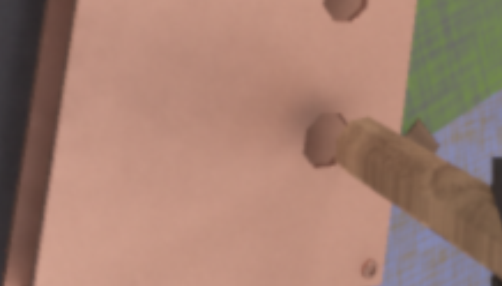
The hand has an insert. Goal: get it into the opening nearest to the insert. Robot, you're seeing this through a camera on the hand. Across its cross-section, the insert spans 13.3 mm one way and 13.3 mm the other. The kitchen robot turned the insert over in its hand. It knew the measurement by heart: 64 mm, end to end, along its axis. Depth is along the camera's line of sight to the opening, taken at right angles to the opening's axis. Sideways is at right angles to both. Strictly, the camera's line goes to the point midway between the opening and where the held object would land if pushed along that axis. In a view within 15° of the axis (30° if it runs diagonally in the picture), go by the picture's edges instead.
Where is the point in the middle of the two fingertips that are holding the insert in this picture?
[501, 223]

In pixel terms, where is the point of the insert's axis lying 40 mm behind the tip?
[466, 212]

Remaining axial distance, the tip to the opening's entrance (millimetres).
11 mm

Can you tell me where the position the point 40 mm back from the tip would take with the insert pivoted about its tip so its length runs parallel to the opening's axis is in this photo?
[467, 199]

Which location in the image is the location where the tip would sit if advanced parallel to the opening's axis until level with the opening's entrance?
[334, 133]

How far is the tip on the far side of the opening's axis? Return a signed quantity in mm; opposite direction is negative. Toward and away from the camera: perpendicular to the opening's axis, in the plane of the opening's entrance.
1

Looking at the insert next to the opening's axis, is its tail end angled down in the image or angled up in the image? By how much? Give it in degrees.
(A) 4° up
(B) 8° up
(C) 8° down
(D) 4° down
D
